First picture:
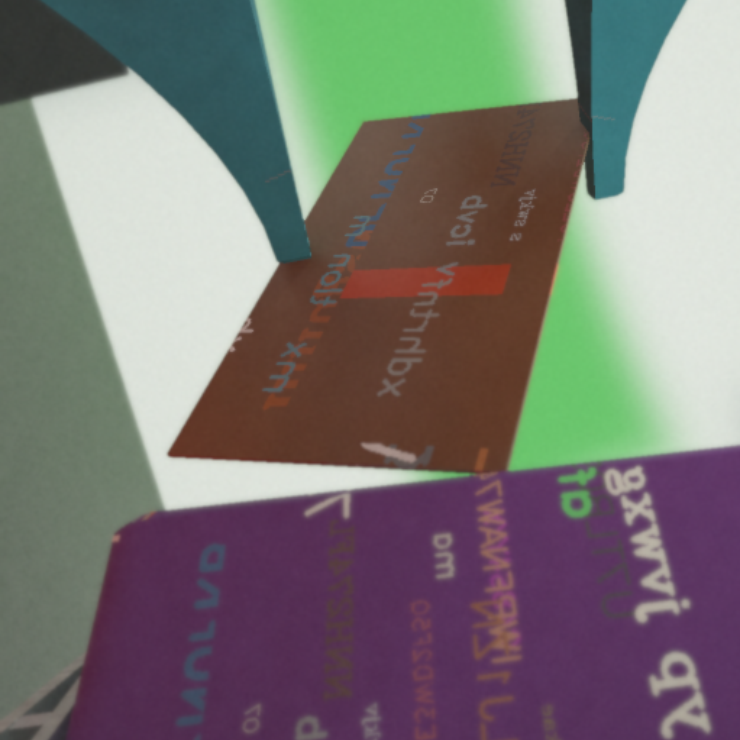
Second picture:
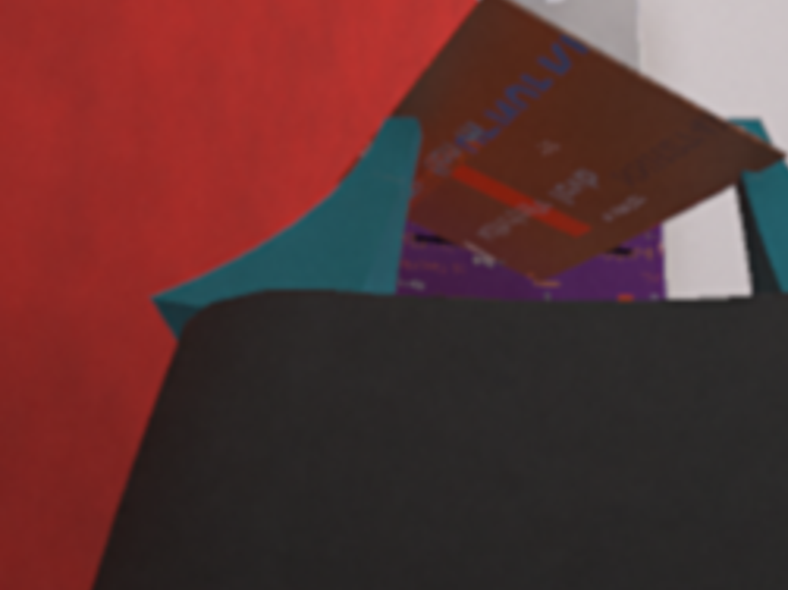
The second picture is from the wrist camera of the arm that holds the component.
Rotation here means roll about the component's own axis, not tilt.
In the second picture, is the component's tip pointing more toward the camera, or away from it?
away
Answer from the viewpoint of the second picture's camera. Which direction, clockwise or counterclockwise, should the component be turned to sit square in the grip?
counterclockwise
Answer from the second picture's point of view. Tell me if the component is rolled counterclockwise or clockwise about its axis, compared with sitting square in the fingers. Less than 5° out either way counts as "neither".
clockwise
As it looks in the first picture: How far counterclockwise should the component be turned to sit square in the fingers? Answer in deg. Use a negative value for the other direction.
-16
